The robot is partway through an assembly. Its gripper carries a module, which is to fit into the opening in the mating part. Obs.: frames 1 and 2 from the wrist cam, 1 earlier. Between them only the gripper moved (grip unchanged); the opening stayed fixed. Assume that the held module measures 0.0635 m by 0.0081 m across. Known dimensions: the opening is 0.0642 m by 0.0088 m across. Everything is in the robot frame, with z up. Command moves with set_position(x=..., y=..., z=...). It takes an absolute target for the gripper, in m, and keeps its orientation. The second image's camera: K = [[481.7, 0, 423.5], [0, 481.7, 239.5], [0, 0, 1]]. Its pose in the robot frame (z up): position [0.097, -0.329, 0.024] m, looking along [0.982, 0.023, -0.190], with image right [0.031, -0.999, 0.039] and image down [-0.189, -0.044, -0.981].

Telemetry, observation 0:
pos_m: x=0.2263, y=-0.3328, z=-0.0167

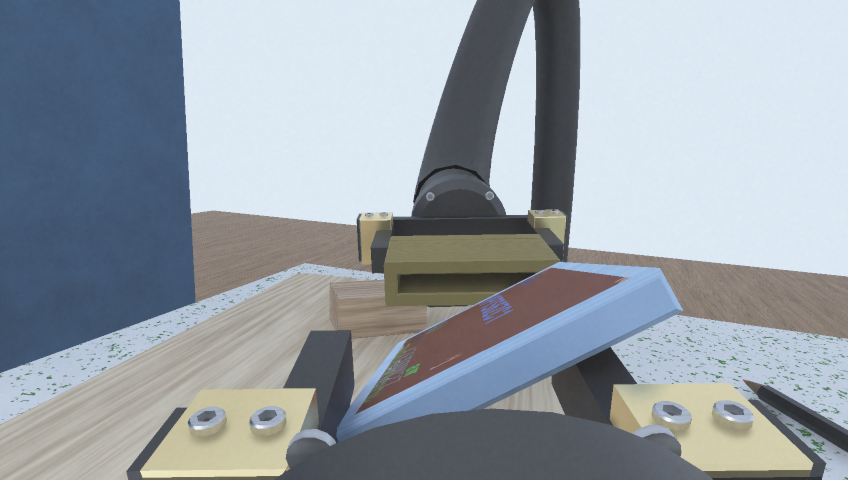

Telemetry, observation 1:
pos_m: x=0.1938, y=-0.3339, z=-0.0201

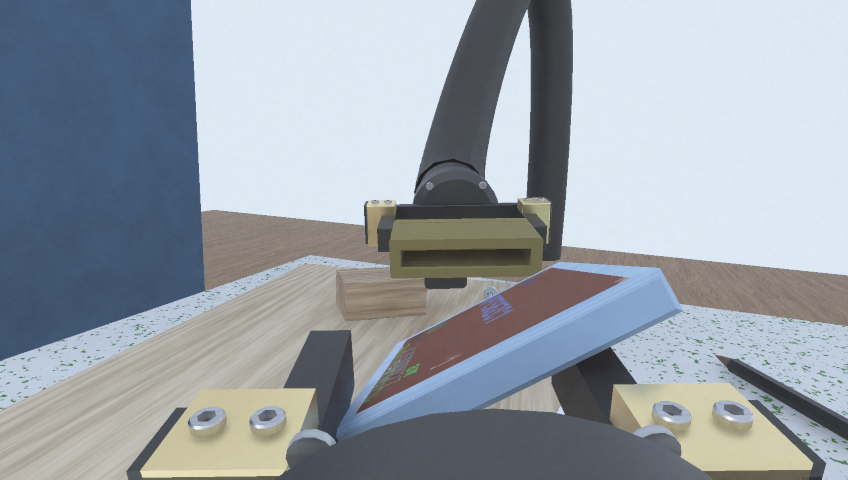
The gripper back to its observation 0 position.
set_position(x=0.2263, y=-0.3328, z=-0.0167)
